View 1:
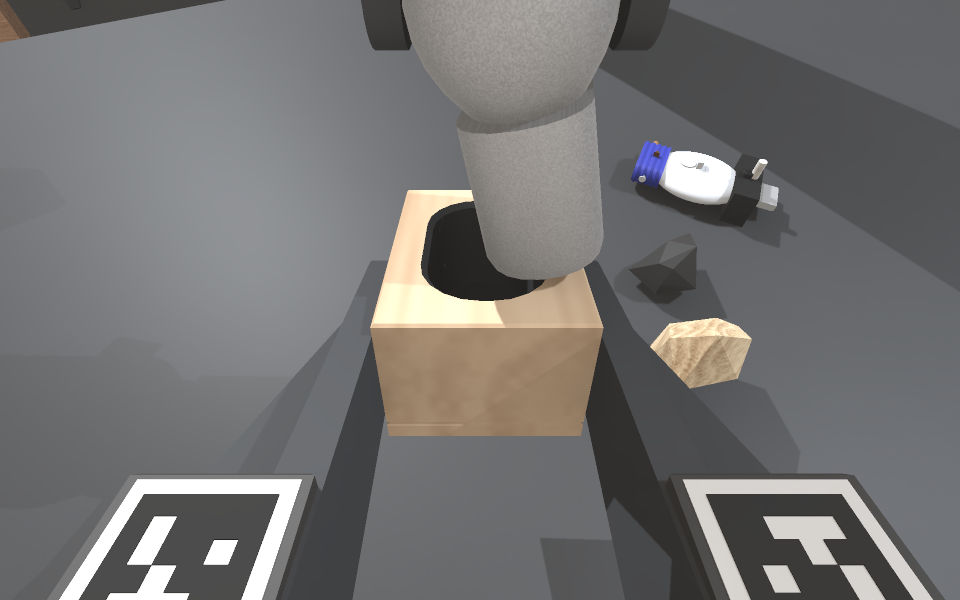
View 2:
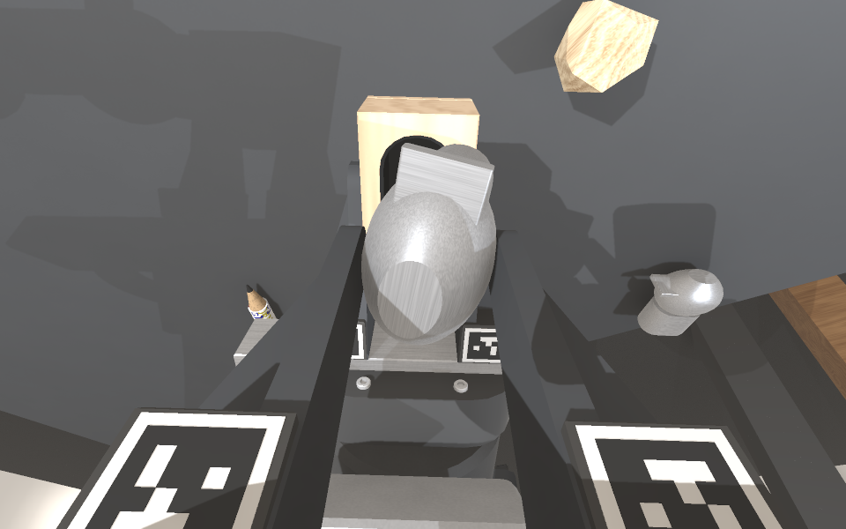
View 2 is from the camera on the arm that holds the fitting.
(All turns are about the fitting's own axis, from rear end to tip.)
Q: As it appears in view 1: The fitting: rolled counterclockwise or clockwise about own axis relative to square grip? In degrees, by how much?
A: clockwise, 9°
